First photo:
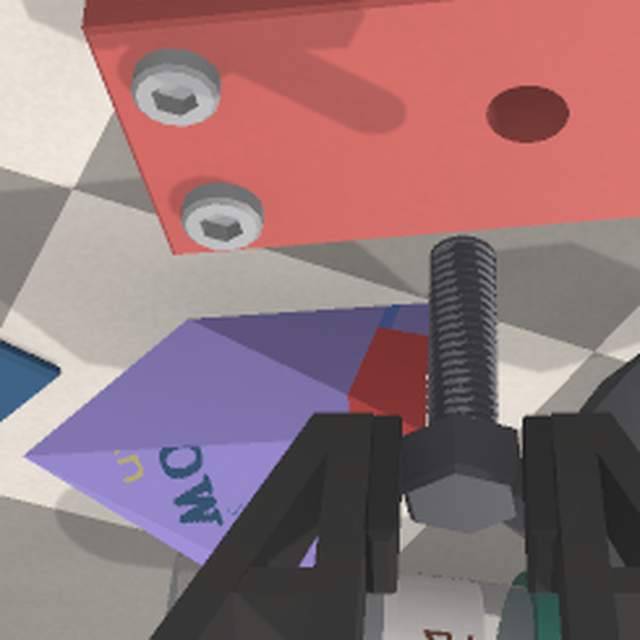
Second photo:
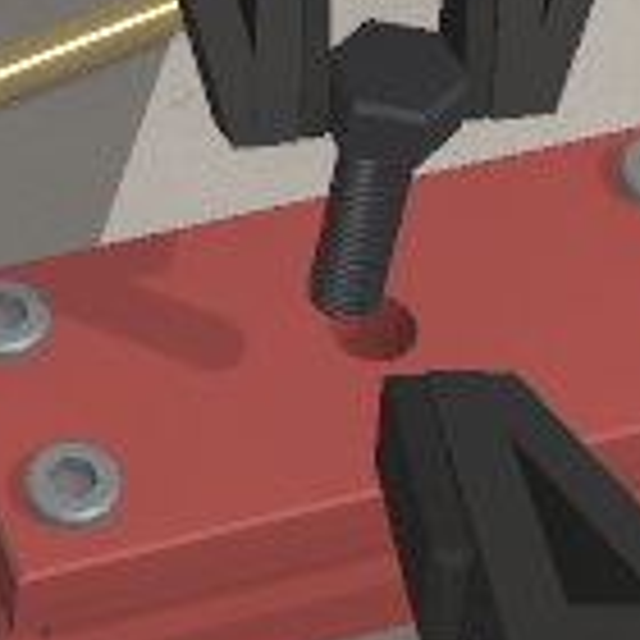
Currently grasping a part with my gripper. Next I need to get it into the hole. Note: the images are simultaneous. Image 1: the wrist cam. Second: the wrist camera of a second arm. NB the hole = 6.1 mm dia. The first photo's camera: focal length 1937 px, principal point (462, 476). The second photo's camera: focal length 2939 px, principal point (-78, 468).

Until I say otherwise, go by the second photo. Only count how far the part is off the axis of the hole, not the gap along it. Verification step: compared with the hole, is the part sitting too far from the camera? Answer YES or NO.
NO
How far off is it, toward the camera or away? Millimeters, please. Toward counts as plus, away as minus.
+6.0 mm
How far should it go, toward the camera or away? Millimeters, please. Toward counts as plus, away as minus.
-6.0 mm
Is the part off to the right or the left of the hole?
It's off to the left.
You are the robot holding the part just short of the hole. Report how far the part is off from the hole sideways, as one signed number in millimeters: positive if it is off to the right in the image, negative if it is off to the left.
-2.4 mm
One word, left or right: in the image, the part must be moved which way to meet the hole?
right
